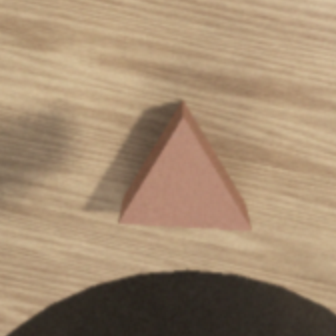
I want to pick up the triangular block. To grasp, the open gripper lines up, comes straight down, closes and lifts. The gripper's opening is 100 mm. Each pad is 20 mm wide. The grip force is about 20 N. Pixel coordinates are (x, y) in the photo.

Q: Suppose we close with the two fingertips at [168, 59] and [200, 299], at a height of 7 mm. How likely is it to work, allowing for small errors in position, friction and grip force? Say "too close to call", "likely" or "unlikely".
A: likely
